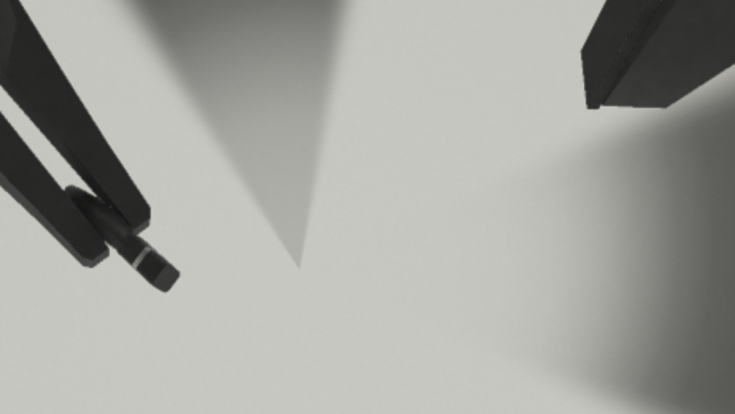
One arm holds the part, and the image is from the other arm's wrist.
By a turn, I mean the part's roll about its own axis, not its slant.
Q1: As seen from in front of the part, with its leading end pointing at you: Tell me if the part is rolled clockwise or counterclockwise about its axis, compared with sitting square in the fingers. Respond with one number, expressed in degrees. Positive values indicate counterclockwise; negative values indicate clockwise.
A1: +23

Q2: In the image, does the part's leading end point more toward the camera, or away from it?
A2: Toward
